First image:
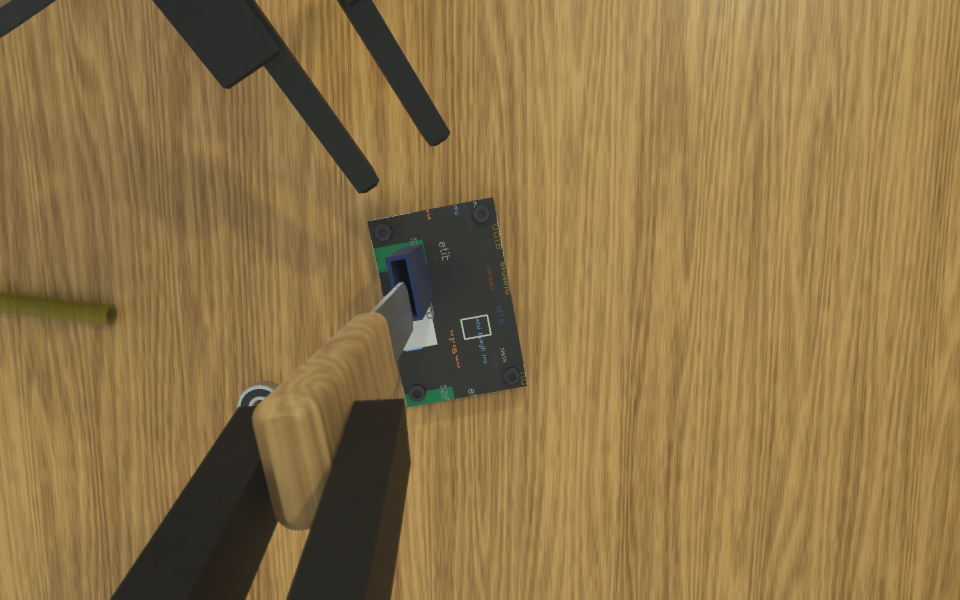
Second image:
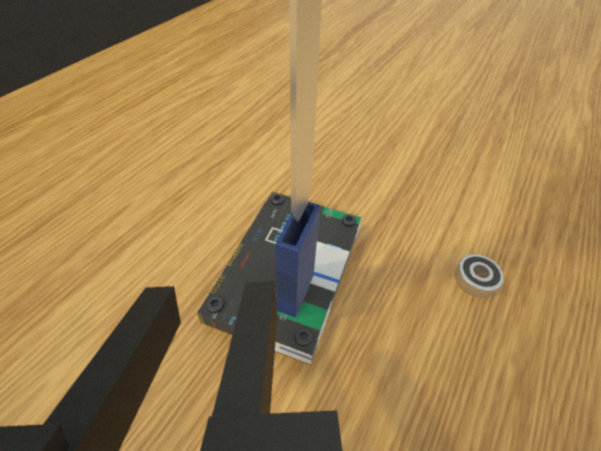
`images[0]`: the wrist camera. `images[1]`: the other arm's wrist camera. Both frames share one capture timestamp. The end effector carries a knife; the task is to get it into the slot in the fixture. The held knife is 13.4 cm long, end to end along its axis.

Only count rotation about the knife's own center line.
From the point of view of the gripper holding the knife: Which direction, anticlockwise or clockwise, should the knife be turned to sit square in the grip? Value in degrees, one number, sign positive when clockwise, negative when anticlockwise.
7
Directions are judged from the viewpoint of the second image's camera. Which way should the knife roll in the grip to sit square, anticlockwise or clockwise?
Clockwise
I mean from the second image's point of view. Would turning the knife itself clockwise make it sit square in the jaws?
Yes
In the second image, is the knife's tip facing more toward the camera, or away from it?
Away
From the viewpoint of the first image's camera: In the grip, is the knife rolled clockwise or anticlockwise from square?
Anticlockwise
